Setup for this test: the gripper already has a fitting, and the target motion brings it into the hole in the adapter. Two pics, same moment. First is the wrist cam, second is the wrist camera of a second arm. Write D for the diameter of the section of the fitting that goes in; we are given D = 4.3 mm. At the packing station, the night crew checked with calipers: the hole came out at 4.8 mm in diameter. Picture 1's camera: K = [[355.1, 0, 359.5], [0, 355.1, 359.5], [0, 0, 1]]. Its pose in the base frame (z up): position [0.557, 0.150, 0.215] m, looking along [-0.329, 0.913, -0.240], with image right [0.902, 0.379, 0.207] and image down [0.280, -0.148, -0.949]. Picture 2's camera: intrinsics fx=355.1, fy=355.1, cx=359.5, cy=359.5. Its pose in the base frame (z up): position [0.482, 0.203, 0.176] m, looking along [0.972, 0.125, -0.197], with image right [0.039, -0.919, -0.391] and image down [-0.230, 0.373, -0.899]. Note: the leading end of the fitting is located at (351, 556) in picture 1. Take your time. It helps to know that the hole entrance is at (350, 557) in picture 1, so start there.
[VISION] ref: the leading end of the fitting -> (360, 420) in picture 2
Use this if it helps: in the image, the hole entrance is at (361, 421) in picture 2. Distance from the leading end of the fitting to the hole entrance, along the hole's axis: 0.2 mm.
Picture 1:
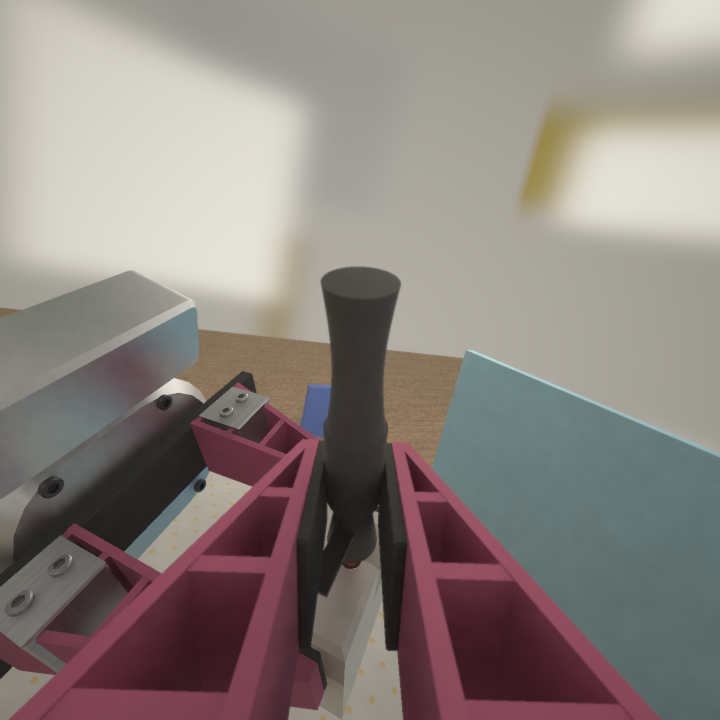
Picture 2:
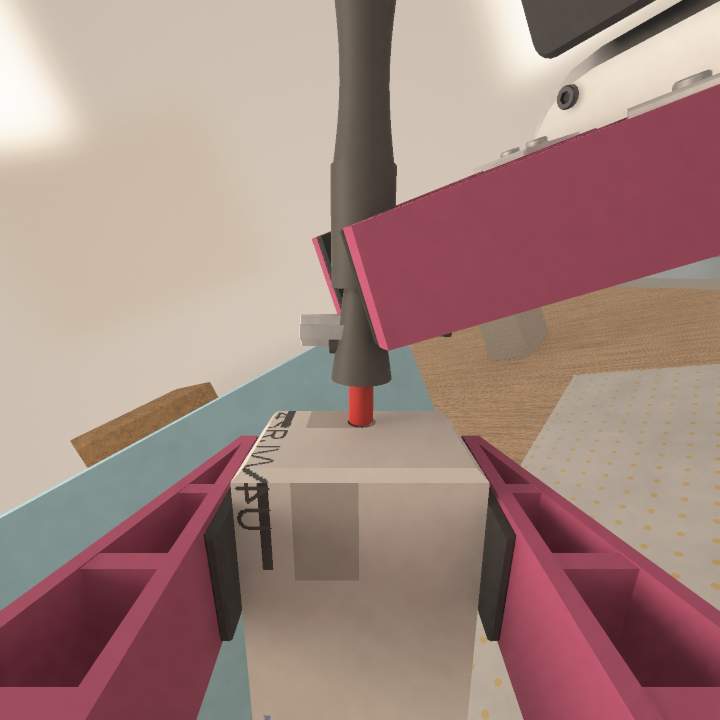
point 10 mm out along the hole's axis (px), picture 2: (361, 367)
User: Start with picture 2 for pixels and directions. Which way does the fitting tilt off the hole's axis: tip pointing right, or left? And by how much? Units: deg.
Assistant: left, 1°
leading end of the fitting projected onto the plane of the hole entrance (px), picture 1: (351, 556)
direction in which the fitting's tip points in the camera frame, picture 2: [-0.01, 0.97, 0.24]
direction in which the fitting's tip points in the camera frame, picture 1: [-0.03, 0.81, 0.58]
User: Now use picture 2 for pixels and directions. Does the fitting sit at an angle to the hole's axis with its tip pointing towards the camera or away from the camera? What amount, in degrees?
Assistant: 0°
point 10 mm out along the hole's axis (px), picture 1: (352, 533)
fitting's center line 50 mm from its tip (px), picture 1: (357, 383)
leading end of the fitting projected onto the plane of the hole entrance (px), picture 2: (360, 421)
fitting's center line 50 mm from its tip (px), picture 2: (364, 101)
